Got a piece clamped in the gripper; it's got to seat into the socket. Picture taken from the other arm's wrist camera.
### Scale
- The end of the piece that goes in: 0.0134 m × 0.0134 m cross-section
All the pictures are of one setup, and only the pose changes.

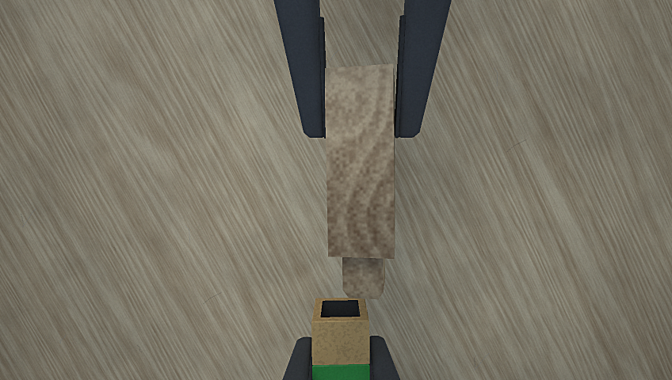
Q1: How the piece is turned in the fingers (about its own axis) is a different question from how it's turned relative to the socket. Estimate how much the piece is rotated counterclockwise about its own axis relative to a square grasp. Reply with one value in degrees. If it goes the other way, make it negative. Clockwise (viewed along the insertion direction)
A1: -7
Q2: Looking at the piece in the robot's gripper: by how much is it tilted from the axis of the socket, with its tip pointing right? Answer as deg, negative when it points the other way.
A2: 0
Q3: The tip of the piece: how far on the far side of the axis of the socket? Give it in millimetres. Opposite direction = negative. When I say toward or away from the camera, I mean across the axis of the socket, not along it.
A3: -17.3
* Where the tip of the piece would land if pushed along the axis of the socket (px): [365, 329]

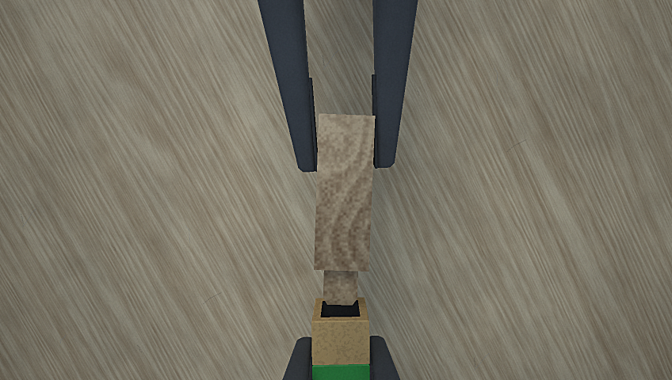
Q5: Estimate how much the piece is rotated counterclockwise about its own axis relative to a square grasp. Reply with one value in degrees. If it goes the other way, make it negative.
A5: 0
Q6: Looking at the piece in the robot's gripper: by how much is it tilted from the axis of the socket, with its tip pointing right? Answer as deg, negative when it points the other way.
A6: -3
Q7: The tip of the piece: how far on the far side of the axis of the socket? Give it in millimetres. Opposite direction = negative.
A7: 2.6
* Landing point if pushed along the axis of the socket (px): [339, 305]

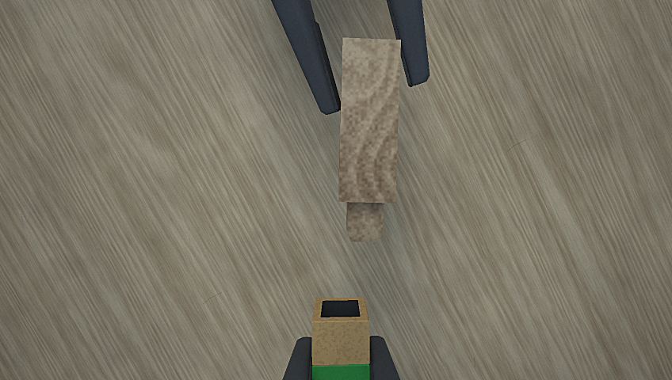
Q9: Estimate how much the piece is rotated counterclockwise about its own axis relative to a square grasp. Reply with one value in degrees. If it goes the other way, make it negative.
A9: 21
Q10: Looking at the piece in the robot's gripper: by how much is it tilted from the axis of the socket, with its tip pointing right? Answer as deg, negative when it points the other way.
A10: -2
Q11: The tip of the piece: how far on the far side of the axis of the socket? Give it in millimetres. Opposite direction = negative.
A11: 0.2
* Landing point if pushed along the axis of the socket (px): [363, 307]

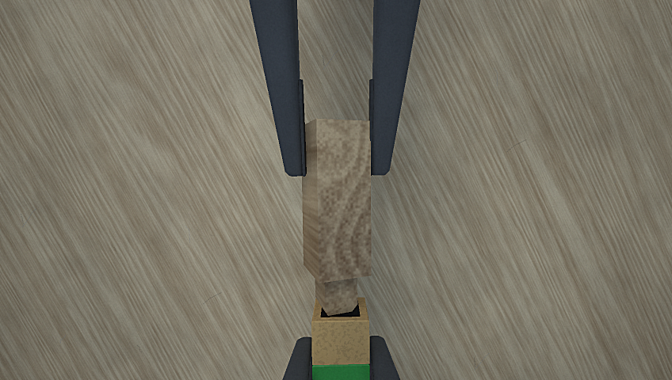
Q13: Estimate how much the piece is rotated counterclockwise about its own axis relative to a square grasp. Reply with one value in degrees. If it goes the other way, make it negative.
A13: 20
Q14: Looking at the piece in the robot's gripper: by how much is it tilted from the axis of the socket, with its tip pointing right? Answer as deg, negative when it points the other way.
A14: 0
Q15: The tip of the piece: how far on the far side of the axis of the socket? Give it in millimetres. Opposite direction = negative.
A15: -0.4
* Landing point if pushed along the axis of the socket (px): [336, 308]

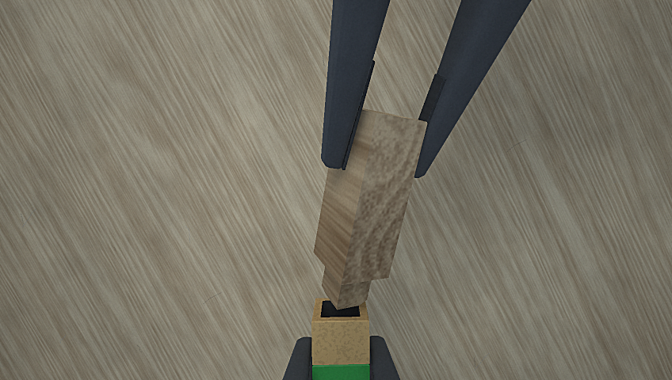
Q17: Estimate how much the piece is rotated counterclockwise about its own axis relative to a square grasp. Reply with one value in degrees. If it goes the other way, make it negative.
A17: 13
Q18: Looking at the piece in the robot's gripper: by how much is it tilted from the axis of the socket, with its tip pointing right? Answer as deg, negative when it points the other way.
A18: -11
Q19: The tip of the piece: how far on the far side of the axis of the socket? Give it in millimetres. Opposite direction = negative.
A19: -2.1
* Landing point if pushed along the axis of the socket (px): [342, 310]

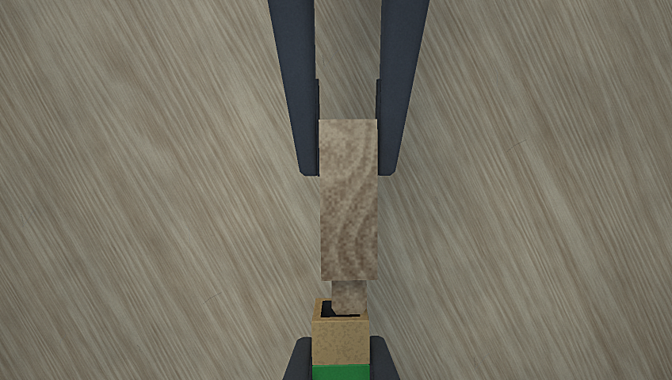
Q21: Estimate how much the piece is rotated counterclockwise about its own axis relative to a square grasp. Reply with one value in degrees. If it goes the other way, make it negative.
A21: 0
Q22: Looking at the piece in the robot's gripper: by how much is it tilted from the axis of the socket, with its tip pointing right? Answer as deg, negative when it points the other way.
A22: 0
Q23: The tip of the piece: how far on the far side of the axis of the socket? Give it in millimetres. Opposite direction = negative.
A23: -0.9
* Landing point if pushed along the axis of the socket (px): [348, 309]

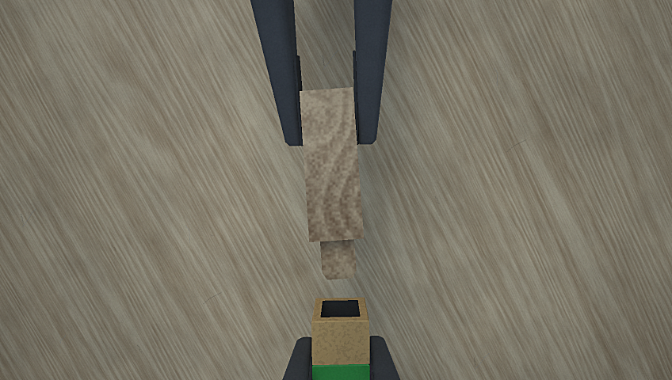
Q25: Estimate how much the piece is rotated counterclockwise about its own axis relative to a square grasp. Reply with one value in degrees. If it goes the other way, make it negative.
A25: 8
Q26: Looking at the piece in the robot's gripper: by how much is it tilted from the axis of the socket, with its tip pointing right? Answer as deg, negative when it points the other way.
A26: 3
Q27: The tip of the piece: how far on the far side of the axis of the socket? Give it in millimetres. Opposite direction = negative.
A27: 1.9
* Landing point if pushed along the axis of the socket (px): [340, 306]

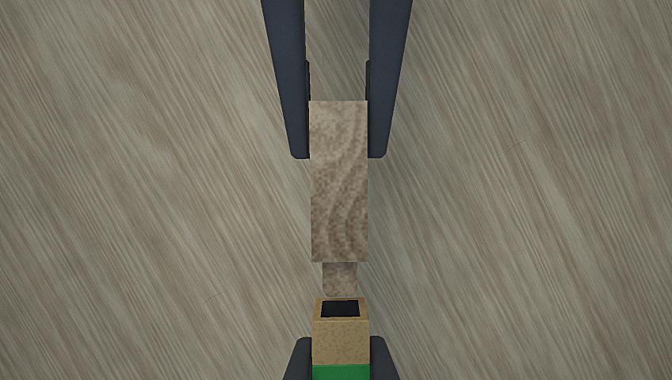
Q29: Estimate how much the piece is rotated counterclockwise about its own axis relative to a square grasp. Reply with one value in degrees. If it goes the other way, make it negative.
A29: 0
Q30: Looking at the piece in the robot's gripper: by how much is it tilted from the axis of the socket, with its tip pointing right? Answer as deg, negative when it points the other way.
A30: 0
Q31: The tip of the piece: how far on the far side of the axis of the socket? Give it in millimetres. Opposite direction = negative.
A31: 0.0
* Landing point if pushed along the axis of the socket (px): [340, 308]
